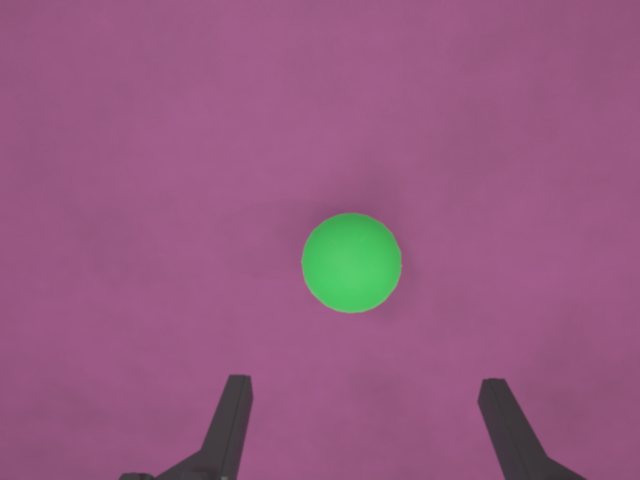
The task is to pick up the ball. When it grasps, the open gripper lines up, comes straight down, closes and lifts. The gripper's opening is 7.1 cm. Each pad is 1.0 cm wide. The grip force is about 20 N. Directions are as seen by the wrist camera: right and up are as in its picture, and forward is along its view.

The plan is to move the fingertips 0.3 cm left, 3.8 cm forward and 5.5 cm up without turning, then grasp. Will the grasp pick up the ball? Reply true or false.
false

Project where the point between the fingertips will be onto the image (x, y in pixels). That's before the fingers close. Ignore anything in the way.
[347, 218]

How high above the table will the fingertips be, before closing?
2.4 cm
